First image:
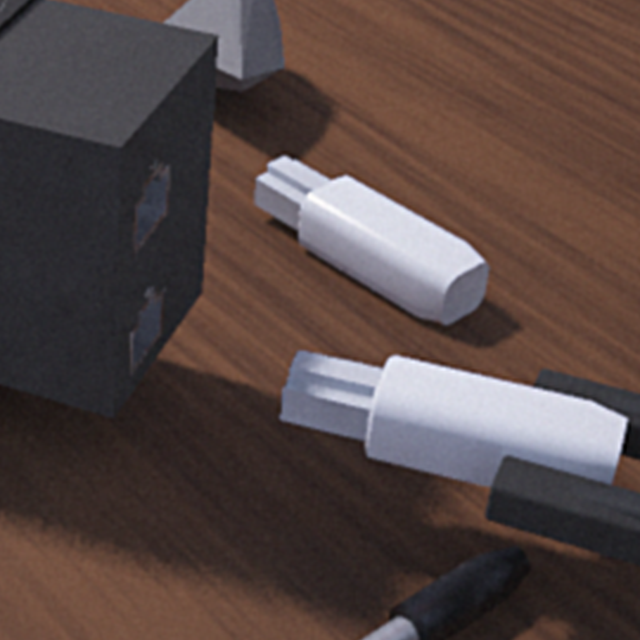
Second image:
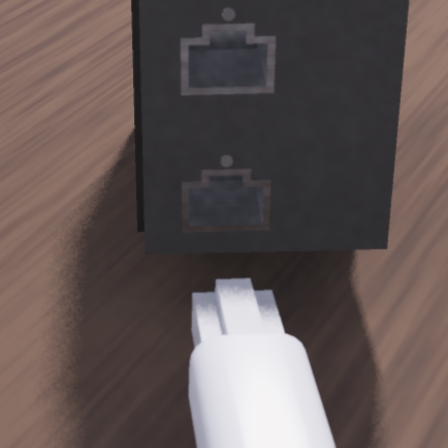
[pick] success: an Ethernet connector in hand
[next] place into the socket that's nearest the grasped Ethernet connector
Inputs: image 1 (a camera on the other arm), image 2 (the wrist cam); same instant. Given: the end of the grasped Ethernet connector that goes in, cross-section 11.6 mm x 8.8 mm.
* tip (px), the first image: (290, 384)
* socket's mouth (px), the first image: (146, 332)
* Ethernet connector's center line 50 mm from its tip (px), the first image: (591, 457)
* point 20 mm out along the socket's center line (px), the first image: (254, 362)
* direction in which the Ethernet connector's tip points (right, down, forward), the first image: [-0.93, -0.23, 0.30]
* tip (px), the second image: (231, 309)
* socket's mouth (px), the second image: (225, 206)
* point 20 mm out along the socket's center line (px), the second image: (235, 273)
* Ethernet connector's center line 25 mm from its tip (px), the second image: (257, 423)
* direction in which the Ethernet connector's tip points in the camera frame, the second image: [-0.06, -0.47, 0.88]
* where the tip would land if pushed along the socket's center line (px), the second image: (219, 214)
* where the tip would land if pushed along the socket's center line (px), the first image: (143, 343)
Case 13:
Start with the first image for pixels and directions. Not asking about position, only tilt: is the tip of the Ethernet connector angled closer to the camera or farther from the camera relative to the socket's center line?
closer
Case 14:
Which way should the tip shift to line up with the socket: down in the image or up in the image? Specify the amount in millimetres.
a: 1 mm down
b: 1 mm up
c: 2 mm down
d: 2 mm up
d
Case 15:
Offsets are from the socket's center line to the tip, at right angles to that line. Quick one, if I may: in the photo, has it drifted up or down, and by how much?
Down, 2 mm
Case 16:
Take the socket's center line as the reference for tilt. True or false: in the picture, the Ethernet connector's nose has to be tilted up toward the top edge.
True
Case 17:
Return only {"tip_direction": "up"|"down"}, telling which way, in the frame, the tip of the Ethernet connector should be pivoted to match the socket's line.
{"tip_direction": "up"}
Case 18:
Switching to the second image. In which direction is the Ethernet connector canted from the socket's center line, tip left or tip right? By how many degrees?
left, 3.6°
